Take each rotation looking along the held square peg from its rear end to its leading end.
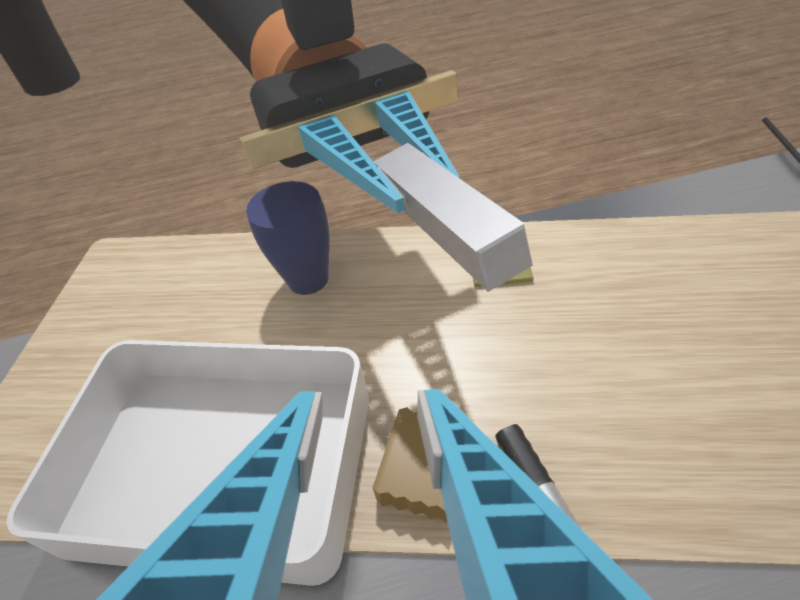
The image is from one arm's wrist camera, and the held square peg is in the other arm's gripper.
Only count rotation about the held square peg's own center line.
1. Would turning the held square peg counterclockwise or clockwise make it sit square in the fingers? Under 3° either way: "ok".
counterclockwise
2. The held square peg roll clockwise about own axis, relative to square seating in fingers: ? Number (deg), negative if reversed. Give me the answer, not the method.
10
